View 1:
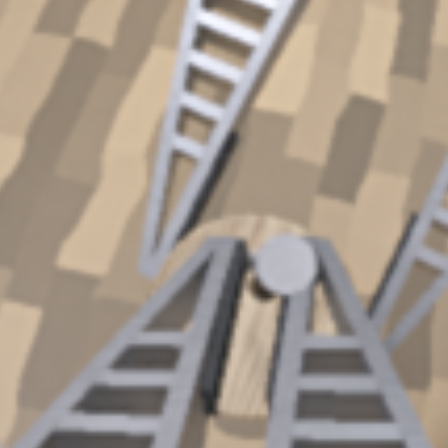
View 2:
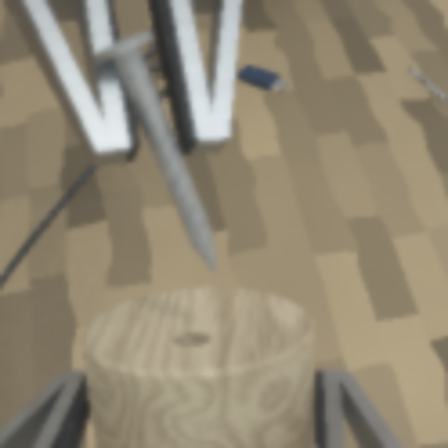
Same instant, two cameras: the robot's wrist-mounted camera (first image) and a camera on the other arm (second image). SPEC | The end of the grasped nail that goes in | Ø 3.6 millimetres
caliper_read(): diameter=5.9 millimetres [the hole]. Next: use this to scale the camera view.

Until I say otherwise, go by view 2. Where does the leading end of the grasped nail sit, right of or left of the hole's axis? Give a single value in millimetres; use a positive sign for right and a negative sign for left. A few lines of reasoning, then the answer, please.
Leading end at (216, 273), hole at (191, 339)
Gap along the axis ≈ 11.4 mm
Pushed straight in, it lands at (219, 345)
Its miss has a component of 27.2 px right
Scale that way ≈ 6.6 px/mm
Offset = 27.2 / 6.6 = 4.1 mm
Answer: 4.1

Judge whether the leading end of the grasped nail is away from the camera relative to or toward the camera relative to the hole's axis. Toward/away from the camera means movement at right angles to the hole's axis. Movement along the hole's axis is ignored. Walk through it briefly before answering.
Leading end at (216, 273), hole at (191, 339)
Gap along the axis ≈ 11.4 mm
Pushed straight in, it lands at (219, 345)
Its miss has a component of 8.1 px toward the camera
Scale that way ≈ 2.53 px/mm
Offset = 8.1 / 2.53 = 3.2 mm
Answer: toward

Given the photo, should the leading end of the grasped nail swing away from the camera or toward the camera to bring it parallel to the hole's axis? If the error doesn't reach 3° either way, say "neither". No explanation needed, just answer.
toward

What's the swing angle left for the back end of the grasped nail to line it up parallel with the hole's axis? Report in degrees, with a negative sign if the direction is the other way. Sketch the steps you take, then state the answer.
Leading end at (216, 273)
30 mm back along its center line: (137, 81)
If it were straight, that would be at (208, 63)
The difference has a component of 71.0 px left
At about 7.55 px/mm, that's 71.0 / 7.55 = 9.4 mm
Its back end leans asin(9.4 / 30) = 18° that way, so its leading end points right
Answer: -18
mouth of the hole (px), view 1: (264, 286)
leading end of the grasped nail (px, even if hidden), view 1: (237, 262)
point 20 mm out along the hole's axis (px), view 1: (248, 289)
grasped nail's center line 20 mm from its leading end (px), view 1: (262, 263)
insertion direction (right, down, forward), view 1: [0.03, -0.01, 1.00]
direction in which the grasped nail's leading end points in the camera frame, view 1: [-0.30, -0.01, 0.95]
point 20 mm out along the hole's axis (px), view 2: (184, 211)
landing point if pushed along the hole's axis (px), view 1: (247, 262)
